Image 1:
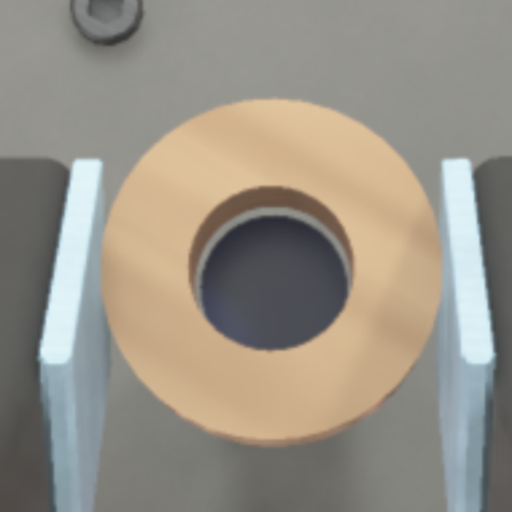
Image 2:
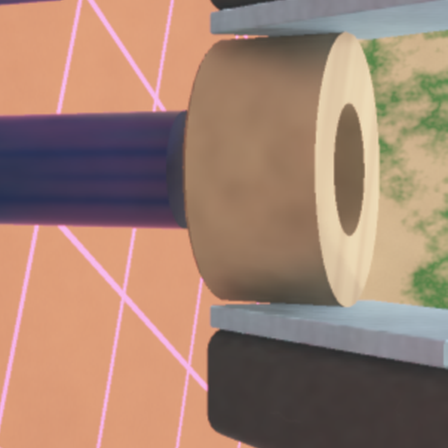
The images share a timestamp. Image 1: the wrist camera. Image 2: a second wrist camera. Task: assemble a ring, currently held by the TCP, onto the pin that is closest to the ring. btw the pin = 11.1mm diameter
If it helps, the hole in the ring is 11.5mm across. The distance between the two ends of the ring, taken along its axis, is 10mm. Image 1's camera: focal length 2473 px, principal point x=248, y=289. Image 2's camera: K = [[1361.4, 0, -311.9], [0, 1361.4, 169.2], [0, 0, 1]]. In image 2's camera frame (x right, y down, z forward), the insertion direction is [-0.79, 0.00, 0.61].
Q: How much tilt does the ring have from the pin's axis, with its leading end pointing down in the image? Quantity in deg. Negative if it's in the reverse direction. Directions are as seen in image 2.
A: 0
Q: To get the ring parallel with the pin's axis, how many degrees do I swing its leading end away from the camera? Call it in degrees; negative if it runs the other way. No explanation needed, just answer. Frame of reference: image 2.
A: 0
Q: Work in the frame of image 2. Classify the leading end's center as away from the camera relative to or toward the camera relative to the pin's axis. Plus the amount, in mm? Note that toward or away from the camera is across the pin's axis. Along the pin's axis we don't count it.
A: toward, 0.1 mm
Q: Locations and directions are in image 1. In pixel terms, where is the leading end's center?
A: x=273, y=284
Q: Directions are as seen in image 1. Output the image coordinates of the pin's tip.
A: x=273, y=288
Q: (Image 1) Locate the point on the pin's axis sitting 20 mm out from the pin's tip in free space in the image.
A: x=269, y=255
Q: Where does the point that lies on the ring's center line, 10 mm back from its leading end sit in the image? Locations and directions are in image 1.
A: x=271, y=268
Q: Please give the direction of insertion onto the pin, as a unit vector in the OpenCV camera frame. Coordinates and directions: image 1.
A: [0.02, 0.11, 0.99]
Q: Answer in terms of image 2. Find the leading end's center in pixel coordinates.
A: x=224, y=169
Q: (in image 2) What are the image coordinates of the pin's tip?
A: x=186, y=169
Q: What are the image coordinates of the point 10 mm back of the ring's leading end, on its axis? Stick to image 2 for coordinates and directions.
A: x=343, y=169
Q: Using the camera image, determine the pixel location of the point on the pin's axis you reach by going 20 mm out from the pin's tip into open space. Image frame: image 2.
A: x=428, y=169
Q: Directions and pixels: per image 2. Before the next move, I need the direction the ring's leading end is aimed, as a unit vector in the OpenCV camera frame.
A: [-0.79, 0.00, 0.62]
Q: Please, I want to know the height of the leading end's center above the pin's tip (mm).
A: 3.5 mm
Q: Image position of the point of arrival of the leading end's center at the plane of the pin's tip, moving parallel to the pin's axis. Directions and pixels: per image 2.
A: x=185, y=170
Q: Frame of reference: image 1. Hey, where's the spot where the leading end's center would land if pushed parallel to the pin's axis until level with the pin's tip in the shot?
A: x=274, y=289
